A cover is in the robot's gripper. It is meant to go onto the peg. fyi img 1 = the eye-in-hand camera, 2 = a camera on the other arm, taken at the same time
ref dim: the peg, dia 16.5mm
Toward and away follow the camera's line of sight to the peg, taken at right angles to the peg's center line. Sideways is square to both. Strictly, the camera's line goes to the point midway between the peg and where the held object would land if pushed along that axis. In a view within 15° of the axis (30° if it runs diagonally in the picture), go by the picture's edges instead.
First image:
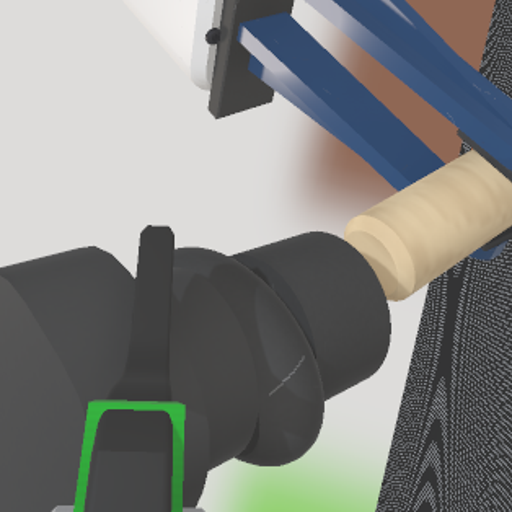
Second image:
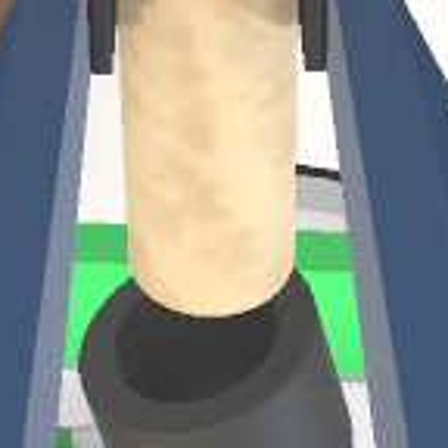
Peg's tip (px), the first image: (370, 263)
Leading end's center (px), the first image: (330, 306)
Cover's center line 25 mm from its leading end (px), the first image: (215, 352)
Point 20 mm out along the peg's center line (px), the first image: (285, 316)
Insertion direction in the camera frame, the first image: [0.78, -0.33, 0.53]
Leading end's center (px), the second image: (195, 333)
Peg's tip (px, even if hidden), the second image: (211, 266)
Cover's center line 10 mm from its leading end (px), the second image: (219, 402)
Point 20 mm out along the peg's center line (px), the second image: (213, 407)
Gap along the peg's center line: 11 mm
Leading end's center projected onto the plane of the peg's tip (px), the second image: (194, 252)
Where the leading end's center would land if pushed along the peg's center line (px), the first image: (375, 276)
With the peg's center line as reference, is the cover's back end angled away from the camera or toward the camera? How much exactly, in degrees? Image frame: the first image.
Toward, 12°
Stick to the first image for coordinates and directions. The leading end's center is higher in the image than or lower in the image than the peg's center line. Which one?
Lower
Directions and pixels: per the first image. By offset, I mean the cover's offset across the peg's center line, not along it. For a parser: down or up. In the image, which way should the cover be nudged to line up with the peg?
up
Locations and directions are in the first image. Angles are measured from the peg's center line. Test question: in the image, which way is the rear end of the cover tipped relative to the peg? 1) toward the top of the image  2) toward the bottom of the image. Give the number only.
1
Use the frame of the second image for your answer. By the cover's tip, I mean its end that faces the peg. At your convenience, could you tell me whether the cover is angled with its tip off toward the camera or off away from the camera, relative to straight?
Away
